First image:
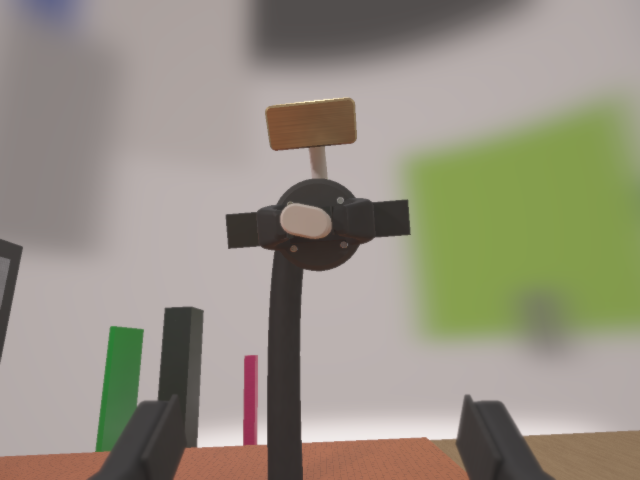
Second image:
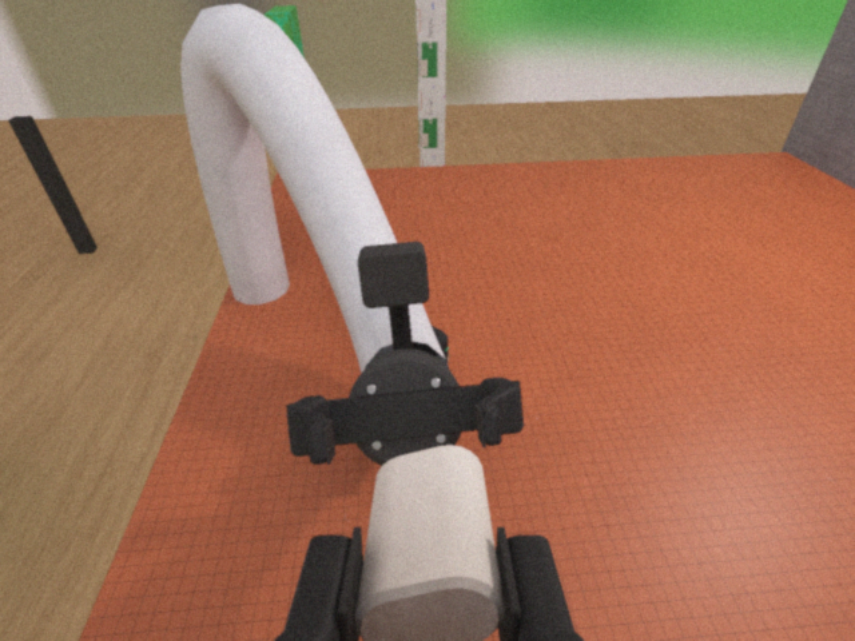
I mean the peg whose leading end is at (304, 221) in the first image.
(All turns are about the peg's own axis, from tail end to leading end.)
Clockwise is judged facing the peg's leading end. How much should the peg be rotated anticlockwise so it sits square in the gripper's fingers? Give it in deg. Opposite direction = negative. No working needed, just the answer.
+16

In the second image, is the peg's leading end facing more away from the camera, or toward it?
away

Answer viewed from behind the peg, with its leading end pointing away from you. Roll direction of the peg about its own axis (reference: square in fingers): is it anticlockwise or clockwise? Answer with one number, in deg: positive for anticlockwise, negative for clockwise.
+16
